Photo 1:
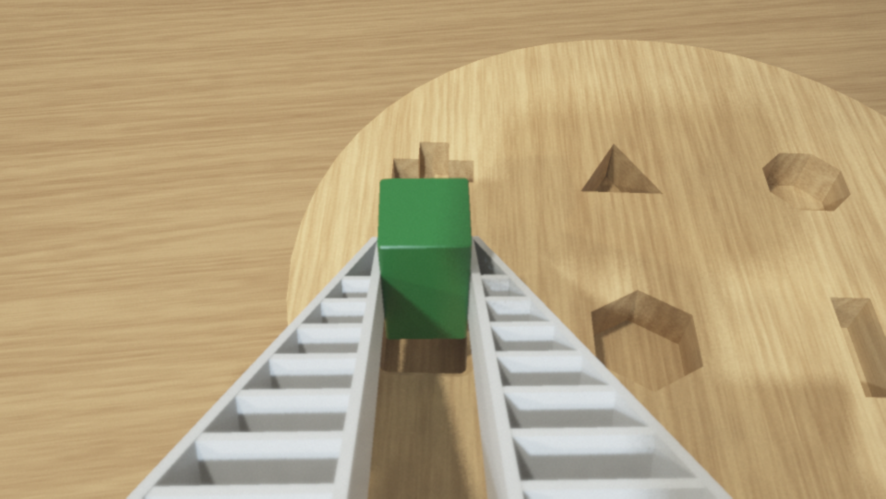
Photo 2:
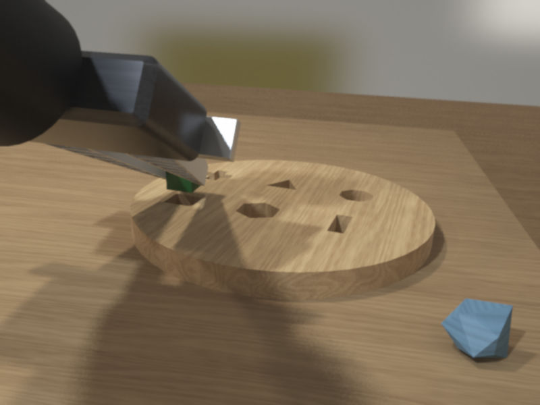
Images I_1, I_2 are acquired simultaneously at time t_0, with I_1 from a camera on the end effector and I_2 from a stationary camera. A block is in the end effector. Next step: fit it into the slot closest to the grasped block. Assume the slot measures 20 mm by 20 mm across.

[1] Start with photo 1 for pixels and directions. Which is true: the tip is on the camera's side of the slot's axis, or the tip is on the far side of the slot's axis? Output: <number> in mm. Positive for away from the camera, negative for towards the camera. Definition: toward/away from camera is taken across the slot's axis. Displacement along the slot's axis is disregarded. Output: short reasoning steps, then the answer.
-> Photo 1: tip at (426, 305), slot at (424, 331)
Photo 2: tip at (185, 186), slot at (183, 197)
Let g be the gap along the axis, d the offset away from photo 1's camera, and s the offset to the right in photo 1
s ≈ 0.4 mm
In photo 1 it looks 5.8 mm out along the axis: 0.54 g + 0.84 d = 5.8
In photo 2 it looks 7.1 mm out along the axis: 0.94 g + 0.32 d - 0.15 s = 7.1
Solving: g = 6.7 mm, d = 2.6 mm
So: 2.6
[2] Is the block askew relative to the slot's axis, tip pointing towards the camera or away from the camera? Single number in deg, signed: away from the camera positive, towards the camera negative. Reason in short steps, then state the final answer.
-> If it were straight, the block would be seen about 35° from end-on
It's seen about 34° from end-on
Its back end leans 35 - 34 = 1° towards the camera, so its tip points away from the camera
So: 1
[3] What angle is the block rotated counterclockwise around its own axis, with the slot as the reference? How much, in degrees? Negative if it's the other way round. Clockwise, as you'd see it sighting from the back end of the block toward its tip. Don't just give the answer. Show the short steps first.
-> Across its tip, its midline runs from (386, 306) to (465, 305)
Matched to the slot, that would run from (387, 304) to (465, 307)
So it's rolled about 3° counterclockwise
So: 3
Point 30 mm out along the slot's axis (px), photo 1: (423, 250)
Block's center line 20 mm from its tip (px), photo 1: (425, 251)
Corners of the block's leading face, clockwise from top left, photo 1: (387, 274), (463, 273), (467, 339), (385, 340)
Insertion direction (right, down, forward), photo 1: [-0.01, 0.63, 0.78]
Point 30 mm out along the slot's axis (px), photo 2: (182, 152)
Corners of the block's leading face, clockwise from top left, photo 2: (166, 189), (178, 180), (203, 184), (192, 193)
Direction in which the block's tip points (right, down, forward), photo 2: [-0.03, 0.93, 0.36]
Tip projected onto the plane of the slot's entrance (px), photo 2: (185, 196)
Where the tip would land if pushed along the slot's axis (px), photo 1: (426, 322)
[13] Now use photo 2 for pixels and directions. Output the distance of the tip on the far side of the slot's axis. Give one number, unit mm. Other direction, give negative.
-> 2.1
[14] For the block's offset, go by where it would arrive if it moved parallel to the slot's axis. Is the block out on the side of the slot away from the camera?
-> Yes
